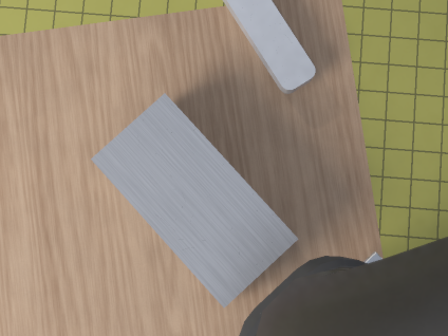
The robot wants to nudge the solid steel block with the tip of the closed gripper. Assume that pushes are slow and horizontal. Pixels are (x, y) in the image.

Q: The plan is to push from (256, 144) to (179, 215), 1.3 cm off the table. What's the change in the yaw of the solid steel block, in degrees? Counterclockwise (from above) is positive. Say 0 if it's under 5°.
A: 0
